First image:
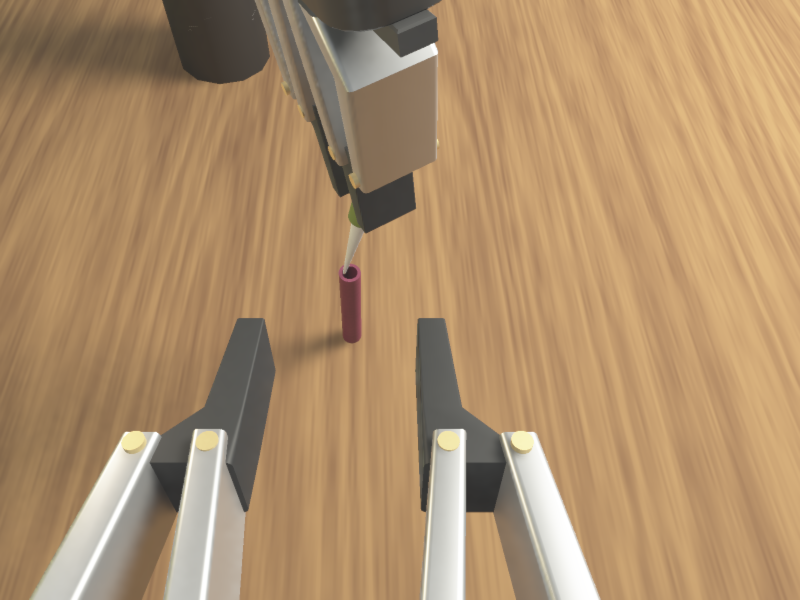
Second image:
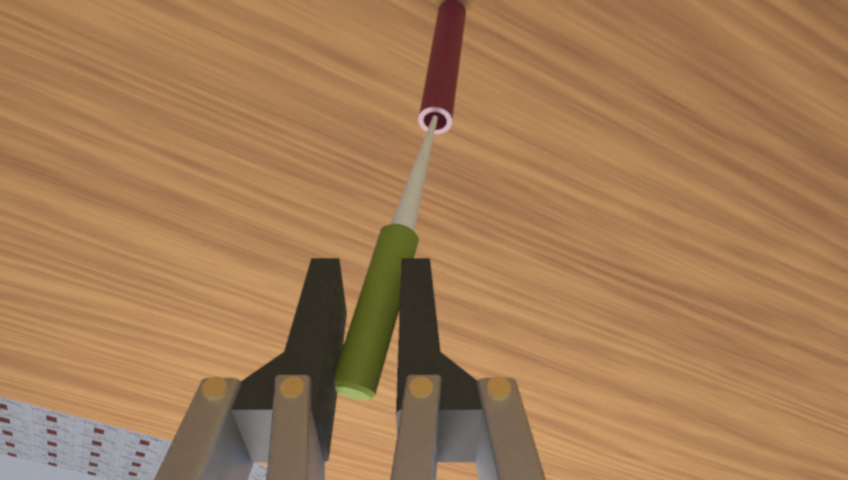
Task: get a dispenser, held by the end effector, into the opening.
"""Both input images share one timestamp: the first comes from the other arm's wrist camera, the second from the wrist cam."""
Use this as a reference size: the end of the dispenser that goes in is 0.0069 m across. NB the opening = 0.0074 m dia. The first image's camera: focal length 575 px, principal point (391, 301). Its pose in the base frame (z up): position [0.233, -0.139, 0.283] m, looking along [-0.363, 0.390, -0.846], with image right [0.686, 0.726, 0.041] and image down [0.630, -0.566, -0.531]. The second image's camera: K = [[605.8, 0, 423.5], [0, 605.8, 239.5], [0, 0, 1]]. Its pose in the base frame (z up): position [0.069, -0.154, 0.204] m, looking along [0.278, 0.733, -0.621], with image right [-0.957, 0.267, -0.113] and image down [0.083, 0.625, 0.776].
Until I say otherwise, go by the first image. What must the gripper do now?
Tilt the dispenser's back end 10.8° to the left and 3.1° away from the viewer, pivoting on its leading end. Shift the dispenser 3 mm to the right and 1 mm away from the viewer. Then push it straight in.
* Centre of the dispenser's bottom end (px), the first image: (344, 272)
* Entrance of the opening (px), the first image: (349, 272)
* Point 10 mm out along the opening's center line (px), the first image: (349, 260)
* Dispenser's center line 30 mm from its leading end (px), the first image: (355, 235)
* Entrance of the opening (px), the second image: (435, 120)
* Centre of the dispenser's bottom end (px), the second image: (435, 117)
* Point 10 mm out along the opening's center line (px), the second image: (431, 143)
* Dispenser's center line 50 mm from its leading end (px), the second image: (392, 260)
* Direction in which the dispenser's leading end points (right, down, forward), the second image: [0.23, -0.84, 0.48]
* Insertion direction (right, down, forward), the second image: [0.11, -0.78, 0.62]
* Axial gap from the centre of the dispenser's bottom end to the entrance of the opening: 2 mm
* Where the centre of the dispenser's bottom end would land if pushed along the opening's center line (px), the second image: (435, 114)
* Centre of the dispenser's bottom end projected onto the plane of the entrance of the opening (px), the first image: (344, 274)
